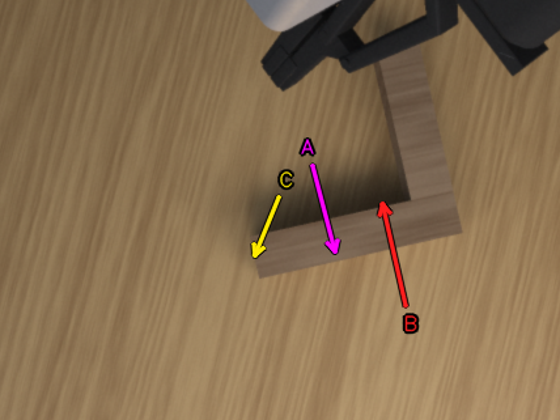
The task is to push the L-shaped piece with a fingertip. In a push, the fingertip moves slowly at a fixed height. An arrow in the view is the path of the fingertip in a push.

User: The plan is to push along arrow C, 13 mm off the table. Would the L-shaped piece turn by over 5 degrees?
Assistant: Yes.
